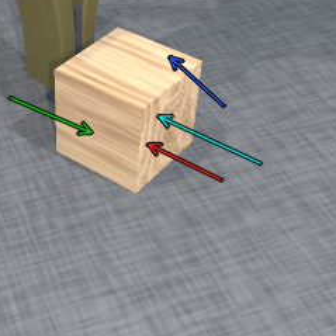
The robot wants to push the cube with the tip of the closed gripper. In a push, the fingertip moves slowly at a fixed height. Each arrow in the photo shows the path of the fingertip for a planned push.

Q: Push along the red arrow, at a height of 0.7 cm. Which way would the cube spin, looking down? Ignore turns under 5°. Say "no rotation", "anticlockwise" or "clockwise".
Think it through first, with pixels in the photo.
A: The push goes from (221, 180) to (148, 144).
In the photo, it goes mostly left.
The center of mass is at (126, 107). Projected to the push's height, it's at (125, 133).
The push's line passes through the center of mass.
Pushing left, through the center of mass, slides it with almost no turn.
Answer: no rotation
